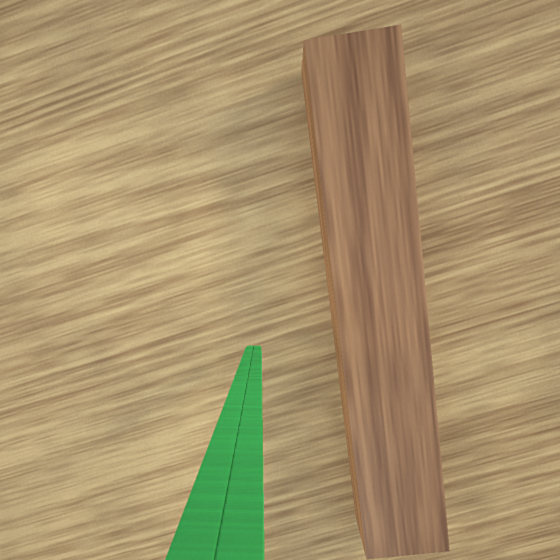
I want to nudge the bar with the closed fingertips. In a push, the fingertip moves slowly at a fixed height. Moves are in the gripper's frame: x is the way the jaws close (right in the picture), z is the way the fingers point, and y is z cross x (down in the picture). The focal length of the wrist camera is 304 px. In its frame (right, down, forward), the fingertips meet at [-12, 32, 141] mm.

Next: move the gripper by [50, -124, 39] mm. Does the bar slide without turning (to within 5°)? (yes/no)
no
